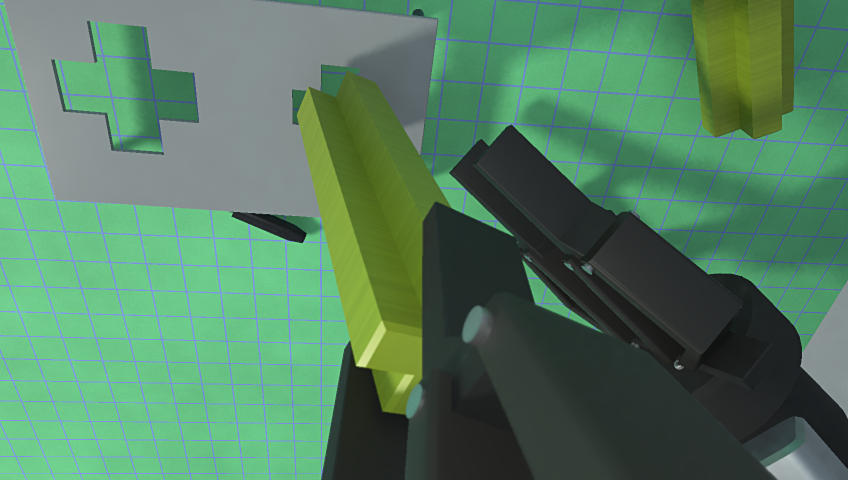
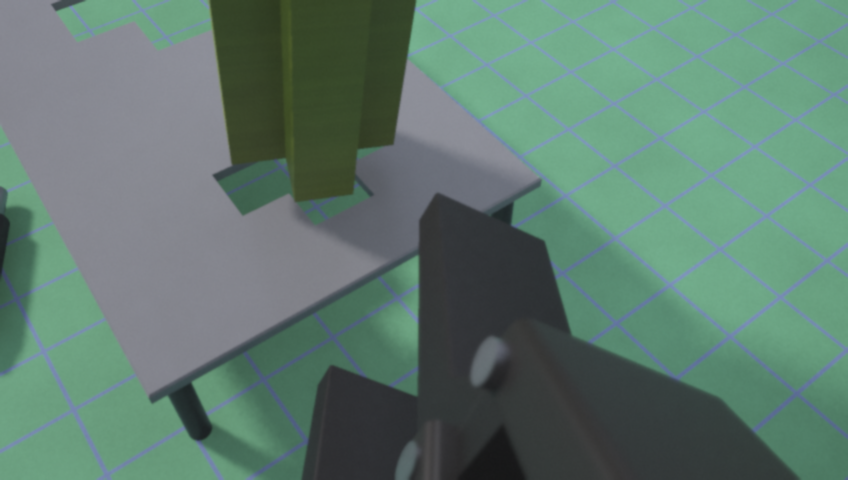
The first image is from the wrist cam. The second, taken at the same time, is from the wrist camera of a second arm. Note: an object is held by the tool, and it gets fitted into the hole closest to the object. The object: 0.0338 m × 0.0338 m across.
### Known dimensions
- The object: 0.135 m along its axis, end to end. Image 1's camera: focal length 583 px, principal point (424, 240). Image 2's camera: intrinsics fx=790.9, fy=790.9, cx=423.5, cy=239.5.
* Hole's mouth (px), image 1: (338, 111)
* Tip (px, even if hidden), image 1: (343, 115)
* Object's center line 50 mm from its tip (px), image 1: (367, 173)
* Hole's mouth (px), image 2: (301, 159)
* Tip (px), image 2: (309, 135)
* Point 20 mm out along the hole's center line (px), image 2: (289, 88)
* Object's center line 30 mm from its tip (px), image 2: (310, 32)
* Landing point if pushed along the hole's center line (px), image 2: (313, 162)
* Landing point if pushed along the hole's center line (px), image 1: (344, 107)
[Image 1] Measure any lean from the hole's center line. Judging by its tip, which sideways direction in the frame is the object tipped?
Left
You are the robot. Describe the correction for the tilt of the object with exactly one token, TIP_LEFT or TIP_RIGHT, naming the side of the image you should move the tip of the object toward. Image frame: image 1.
TIP_RIGHT
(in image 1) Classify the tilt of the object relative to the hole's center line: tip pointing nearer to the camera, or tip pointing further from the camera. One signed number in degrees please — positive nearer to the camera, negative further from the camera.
-2
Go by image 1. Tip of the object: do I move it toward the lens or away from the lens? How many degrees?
Toward the lens, 2°
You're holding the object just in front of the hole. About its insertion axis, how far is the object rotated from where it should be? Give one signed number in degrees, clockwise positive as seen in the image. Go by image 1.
+21°
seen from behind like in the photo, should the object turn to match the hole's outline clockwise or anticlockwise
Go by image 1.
anticlockwise
